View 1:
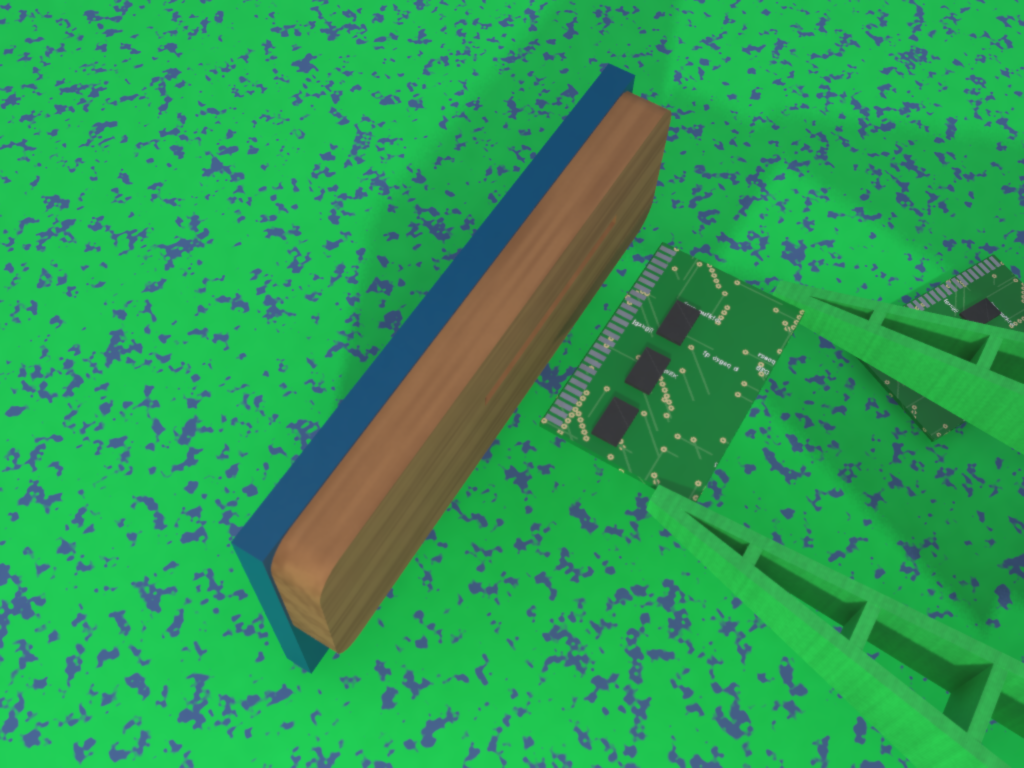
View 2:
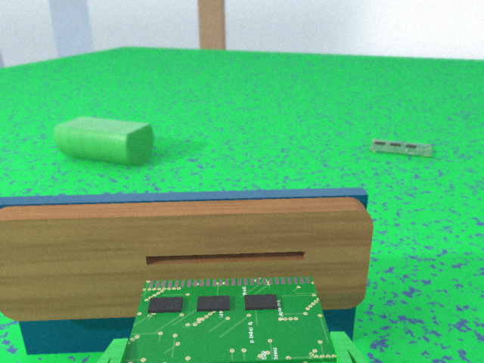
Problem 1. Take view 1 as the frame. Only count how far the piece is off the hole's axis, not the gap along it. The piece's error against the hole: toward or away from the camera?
Away
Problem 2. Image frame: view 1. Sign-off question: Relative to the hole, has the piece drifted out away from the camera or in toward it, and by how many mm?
Out away from the camera, 1 mm
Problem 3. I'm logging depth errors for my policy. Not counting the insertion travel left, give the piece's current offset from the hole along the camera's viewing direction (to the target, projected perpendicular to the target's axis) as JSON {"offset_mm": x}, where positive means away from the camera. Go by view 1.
{"offset_mm": 1}
